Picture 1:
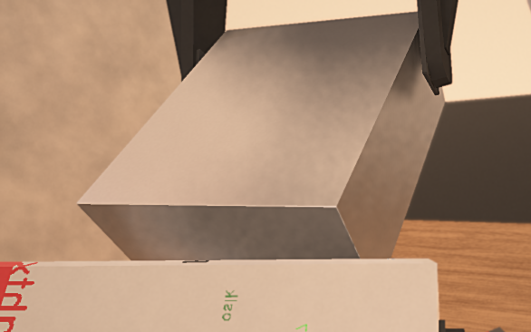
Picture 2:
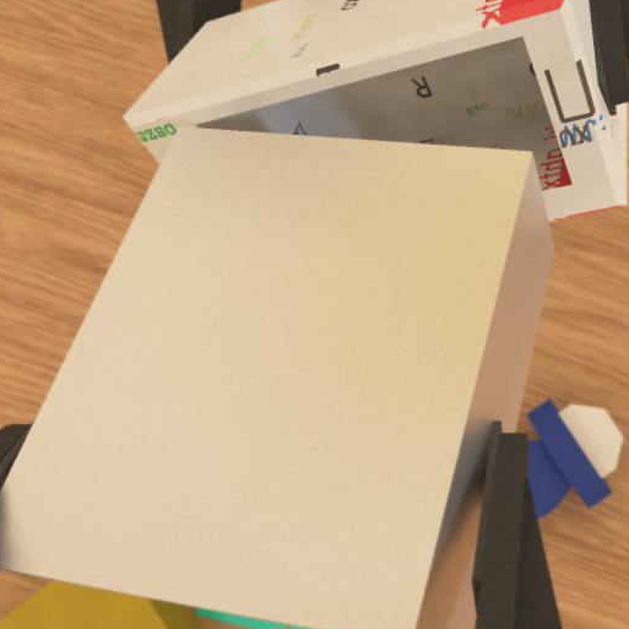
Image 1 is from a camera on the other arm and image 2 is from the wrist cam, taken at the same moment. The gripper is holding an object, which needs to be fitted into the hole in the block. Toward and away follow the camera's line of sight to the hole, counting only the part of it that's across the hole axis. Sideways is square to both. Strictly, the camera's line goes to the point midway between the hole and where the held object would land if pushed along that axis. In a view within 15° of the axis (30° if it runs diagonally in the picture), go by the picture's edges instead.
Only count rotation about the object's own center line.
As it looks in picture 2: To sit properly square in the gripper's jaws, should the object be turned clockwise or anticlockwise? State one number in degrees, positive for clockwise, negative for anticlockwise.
6.7
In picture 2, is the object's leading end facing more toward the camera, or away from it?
Away
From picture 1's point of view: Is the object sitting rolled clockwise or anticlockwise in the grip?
Clockwise
